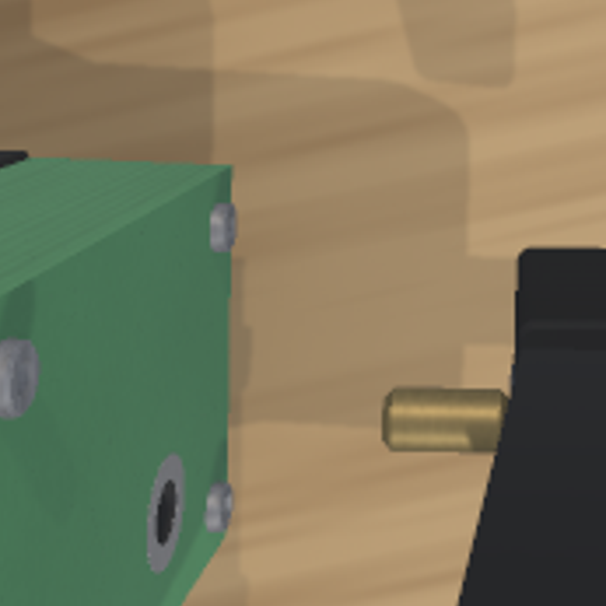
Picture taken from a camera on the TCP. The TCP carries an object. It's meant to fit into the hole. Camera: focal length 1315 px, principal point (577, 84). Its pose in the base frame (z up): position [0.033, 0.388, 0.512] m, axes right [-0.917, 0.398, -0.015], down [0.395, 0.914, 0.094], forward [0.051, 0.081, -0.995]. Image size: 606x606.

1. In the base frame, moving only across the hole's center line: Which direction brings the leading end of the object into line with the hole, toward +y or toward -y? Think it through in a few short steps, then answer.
Move toward the bottom of the picture ≈ 8.9 mm, along [0.40, 0.83, 0.38]
Move away from the viewer ≈ 8.8 mm, along [0.16, 0.34, -0.93]
y: 8.9 × 0.83 + 8.8 × 0.34 = 10.4 mm
So: +y
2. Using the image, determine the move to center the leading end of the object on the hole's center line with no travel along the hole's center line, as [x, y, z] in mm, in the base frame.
[5.0, 10.4, -4.8]
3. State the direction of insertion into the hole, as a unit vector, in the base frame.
[0.90, -0.43, 0.00]
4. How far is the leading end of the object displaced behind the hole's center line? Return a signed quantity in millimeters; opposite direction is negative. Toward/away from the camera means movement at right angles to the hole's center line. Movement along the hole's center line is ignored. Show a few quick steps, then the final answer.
Tip at (383, 418), hole at (166, 512)
Gap along the axis ≈ 20.7 mm
Pushed straight in, it lands at (149, 408)
Its miss has a component of 29.7 px toward the viewer
Scale that way ≈ 3.38 px/mm
Offset = 29.7 / 3.38 = 8.8 mm
So: -8.8
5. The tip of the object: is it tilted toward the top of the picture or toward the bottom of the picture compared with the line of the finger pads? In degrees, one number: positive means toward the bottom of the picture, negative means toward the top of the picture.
0
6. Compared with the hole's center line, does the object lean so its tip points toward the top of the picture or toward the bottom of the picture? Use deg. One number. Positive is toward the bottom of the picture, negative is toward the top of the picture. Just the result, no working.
+2
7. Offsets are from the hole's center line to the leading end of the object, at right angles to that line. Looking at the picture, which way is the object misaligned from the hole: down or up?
Up
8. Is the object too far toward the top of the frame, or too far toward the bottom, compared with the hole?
Too far toward the top
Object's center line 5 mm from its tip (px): (440, 419)
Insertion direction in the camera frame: [-1.00, -0.04, 0.01]
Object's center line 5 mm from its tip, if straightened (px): (440, 421)
